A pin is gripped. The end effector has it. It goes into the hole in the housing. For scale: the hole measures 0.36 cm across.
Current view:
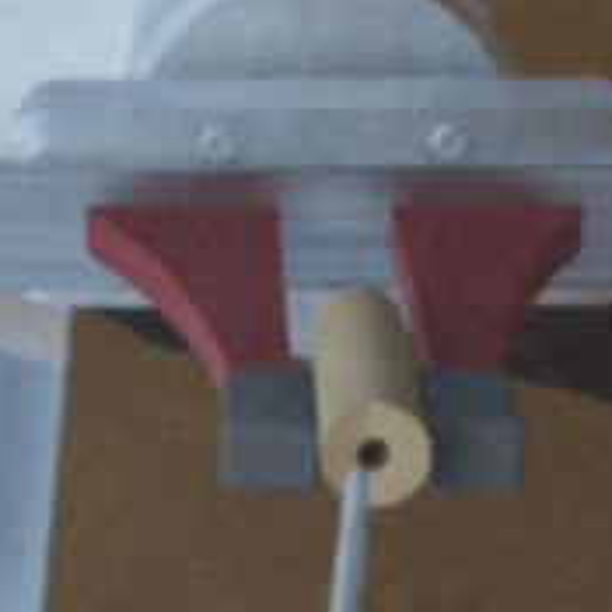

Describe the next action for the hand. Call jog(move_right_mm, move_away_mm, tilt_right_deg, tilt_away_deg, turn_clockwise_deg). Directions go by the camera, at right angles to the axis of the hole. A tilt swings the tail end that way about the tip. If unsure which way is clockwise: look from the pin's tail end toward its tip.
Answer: jog(1.7, 4.4, 5, 1, 0)
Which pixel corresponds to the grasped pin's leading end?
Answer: (360, 467)
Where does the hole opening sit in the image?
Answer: (375, 455)
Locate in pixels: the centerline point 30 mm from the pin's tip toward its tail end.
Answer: (345, 606)
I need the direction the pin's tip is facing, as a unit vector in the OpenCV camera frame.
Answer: [0.10, -0.39, 0.92]
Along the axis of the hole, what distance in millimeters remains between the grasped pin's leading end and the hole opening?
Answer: 12.3 mm
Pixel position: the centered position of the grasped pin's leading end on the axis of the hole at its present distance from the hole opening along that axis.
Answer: (382, 504)
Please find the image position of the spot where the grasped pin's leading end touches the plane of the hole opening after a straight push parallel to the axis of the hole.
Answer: (354, 420)
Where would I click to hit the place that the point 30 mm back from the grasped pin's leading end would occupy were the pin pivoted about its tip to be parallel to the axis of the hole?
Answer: (376, 607)
